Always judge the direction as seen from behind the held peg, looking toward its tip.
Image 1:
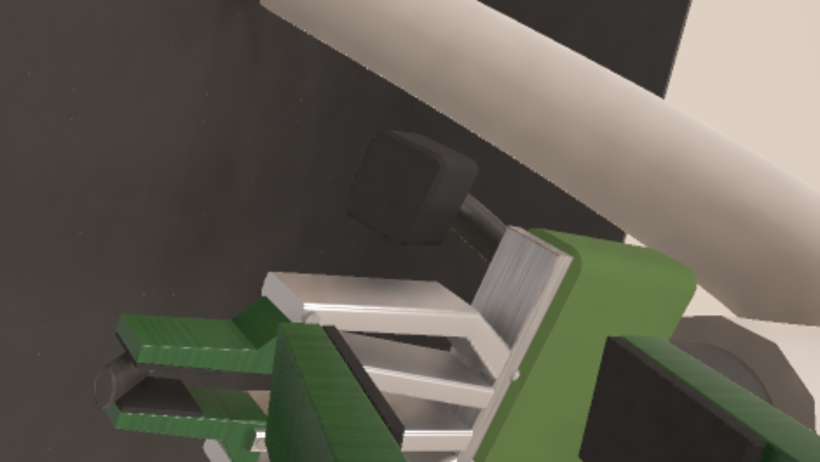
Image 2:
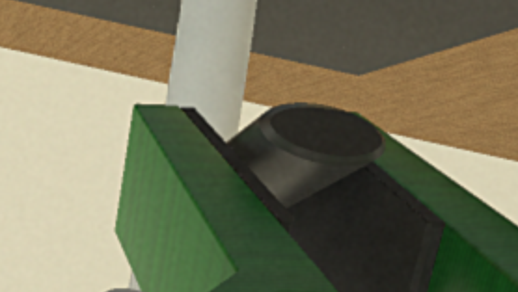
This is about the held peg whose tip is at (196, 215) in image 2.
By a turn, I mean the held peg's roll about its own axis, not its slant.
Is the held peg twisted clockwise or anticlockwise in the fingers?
Clockwise
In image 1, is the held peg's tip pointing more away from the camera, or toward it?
Toward
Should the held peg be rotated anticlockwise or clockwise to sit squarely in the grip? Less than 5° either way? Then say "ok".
Anticlockwise
